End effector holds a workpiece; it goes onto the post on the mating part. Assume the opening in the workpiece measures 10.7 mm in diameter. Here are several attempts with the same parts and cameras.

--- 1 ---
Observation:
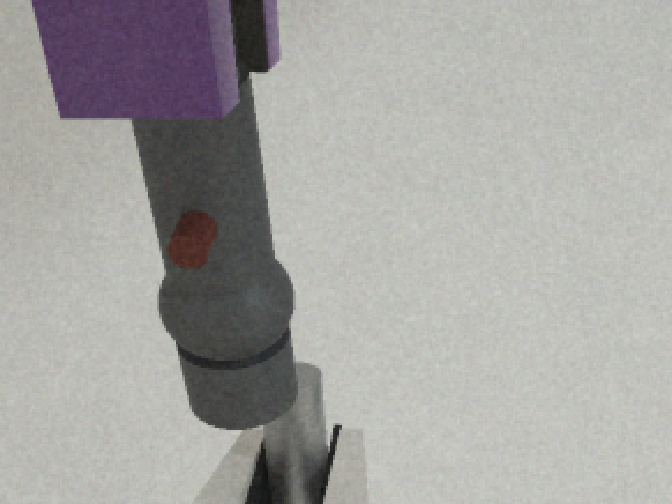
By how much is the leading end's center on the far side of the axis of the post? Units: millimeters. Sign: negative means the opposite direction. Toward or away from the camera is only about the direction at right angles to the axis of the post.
-8
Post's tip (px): (289, 376)
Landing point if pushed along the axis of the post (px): (245, 405)
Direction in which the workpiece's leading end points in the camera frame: [-0.01, 0.76, 0.65]

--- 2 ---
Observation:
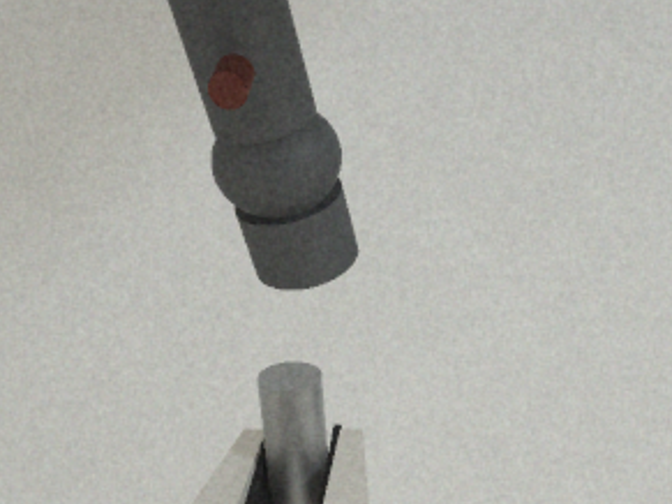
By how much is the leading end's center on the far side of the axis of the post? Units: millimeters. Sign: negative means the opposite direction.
3
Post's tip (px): (289, 376)
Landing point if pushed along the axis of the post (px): (316, 366)
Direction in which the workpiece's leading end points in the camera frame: [0.15, 0.75, 0.65]

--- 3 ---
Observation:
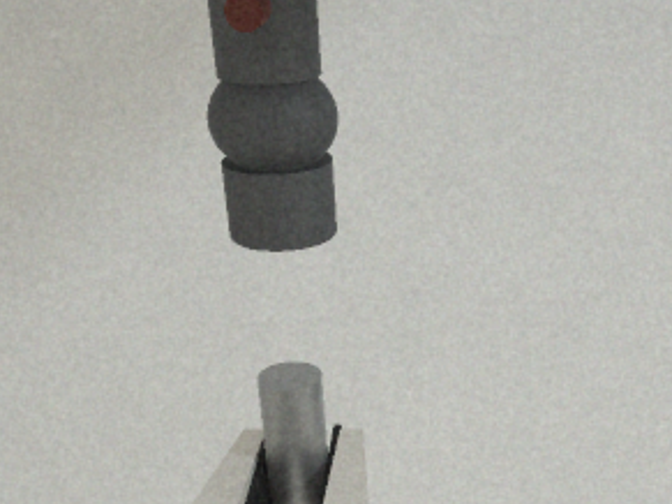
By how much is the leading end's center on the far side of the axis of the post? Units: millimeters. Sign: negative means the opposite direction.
3
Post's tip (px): (289, 376)
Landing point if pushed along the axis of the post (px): (296, 366)
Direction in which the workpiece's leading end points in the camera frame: [0.00, 0.88, 0.48]

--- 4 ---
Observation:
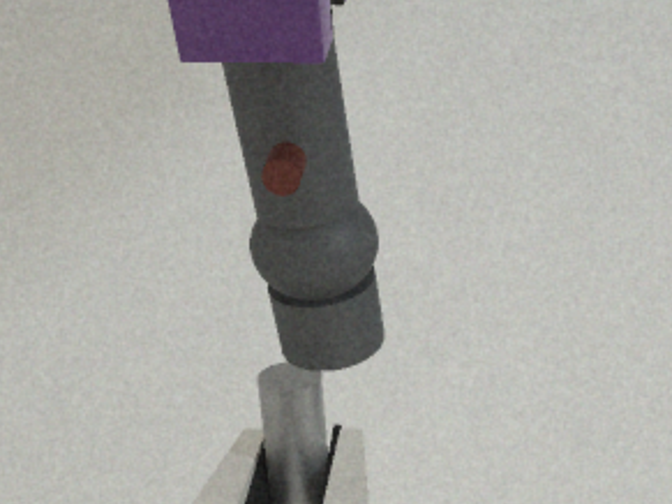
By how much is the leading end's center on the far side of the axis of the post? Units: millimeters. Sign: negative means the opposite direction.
-3
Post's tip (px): (289, 376)
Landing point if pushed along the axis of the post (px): (336, 381)
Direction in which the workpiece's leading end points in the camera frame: [0.08, 0.80, 0.59]

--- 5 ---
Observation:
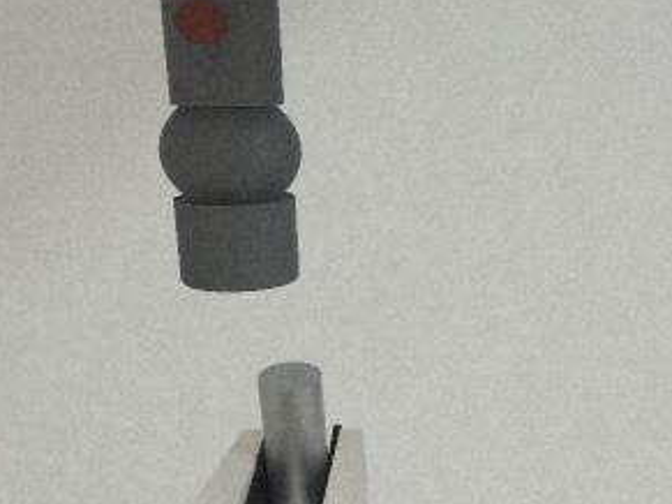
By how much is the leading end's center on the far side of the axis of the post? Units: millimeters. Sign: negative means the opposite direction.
-10
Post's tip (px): (289, 376)
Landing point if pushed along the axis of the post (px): (256, 410)
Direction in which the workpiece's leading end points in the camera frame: [0.00, 0.94, 0.34]
